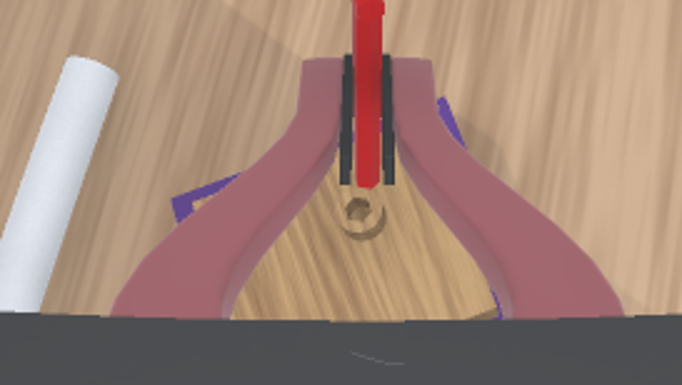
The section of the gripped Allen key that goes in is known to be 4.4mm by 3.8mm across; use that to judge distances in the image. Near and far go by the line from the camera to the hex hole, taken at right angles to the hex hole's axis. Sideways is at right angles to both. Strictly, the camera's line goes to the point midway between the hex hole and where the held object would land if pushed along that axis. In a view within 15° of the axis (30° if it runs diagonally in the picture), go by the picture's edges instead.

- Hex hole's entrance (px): (358, 209)
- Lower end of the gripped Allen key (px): (367, 180)
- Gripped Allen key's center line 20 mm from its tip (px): (367, 97)
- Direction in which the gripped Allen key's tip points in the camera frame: [0.00, 0.70, 0.71]
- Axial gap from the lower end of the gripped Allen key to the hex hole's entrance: 1.18 cm
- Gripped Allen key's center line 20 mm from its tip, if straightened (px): (346, 136)
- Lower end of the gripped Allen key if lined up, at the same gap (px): (346, 188)
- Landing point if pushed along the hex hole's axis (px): (377, 202)
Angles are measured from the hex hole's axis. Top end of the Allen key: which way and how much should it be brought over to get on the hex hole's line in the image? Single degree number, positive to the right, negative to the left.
-16°
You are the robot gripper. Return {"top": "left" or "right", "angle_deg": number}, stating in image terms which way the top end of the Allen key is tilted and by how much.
{"top": "right", "angle_deg": 16}
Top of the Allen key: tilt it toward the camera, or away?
Toward
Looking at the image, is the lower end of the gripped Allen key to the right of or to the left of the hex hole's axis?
Right
